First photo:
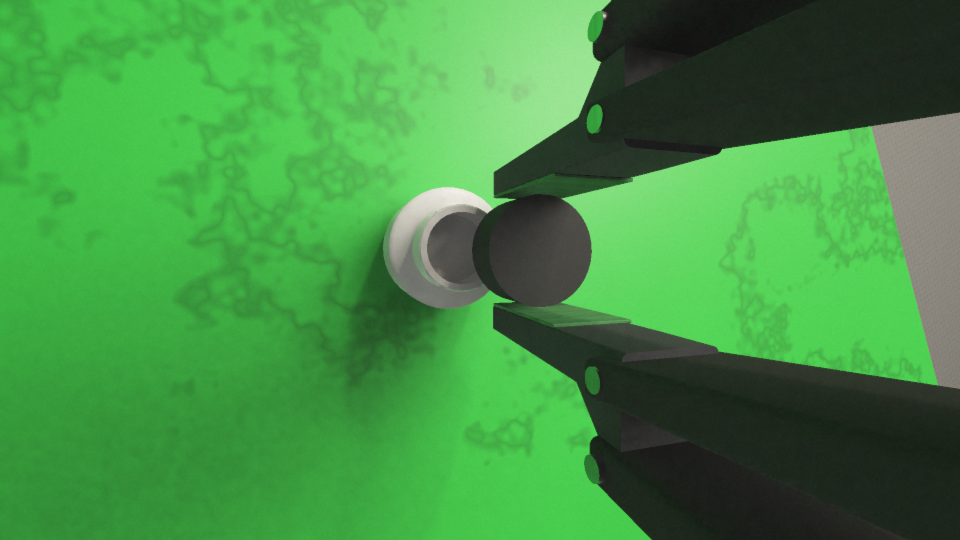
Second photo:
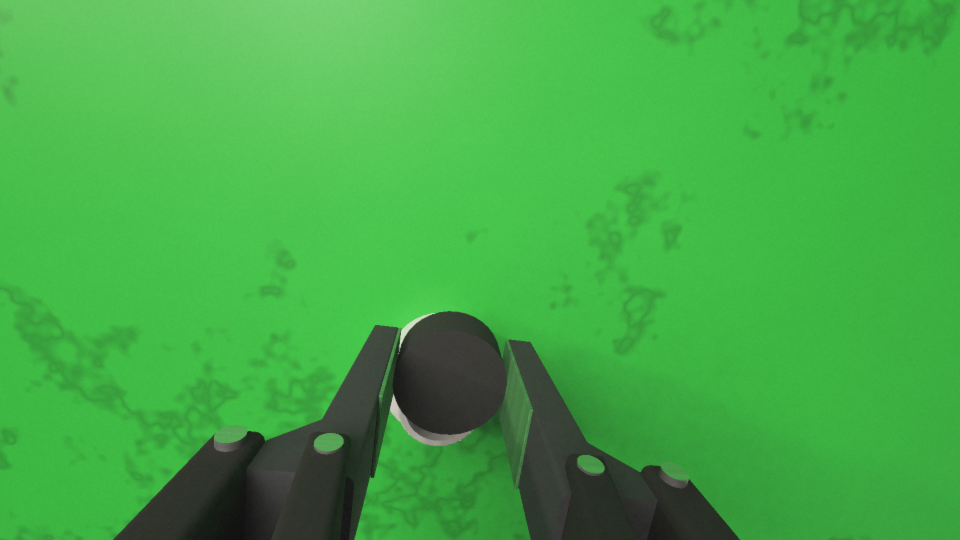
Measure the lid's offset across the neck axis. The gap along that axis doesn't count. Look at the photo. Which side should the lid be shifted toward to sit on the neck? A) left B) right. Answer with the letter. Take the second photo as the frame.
A

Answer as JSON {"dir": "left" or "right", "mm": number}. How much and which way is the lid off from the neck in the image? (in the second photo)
{"dir": "right", "mm": 3.1}

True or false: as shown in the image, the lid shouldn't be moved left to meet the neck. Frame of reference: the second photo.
False

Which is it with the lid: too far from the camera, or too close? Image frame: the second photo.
Too close to the camera, 18.5 mm.

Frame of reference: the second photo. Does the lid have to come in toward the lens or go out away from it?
out
